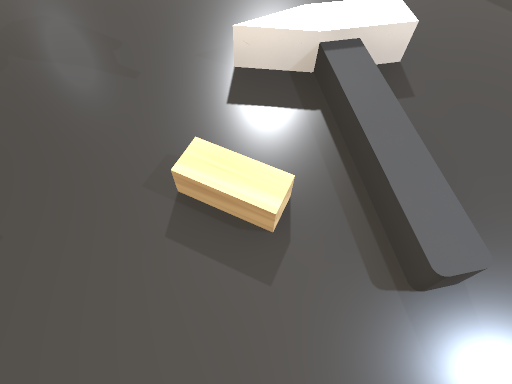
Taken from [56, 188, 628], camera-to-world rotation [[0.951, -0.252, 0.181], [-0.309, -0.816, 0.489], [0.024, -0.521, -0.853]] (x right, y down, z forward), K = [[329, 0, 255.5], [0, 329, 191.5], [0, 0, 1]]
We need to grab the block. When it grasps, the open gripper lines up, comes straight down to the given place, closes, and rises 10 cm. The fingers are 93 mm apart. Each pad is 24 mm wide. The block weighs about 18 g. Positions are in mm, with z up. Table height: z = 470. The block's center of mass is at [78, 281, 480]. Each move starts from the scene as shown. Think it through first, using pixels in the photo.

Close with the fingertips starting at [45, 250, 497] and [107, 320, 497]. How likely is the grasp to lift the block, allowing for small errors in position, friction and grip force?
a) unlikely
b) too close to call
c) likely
Open fingertips: [178, 239] and [263, 100]
Their height above the table: 27 mm
Way in: clear.
Between the pads: nothing. They close 6 mm short of it.
Answer: a

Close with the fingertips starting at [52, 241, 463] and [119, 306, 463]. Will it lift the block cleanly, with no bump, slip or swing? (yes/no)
Open fingertips: [206, 278] and [285, 152]
Their height above the table: -7 mm
Way in: a finger hits the table at [226, 286].
Answer: no
